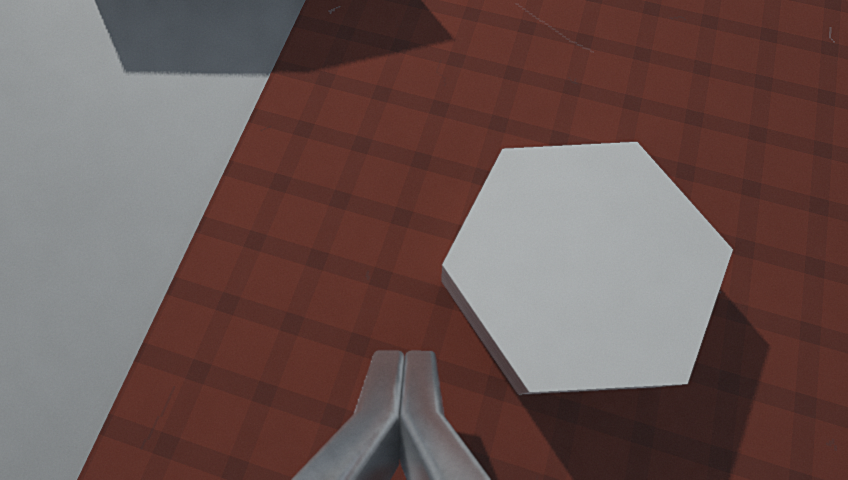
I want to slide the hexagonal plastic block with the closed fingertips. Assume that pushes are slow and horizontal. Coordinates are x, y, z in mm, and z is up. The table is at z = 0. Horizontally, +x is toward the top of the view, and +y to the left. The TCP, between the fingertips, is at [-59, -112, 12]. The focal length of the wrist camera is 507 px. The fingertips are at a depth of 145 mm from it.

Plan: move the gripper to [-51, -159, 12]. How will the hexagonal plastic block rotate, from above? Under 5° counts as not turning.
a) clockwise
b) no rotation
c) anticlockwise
c

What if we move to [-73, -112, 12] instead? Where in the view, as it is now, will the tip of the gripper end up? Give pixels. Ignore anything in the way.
[406, 428]
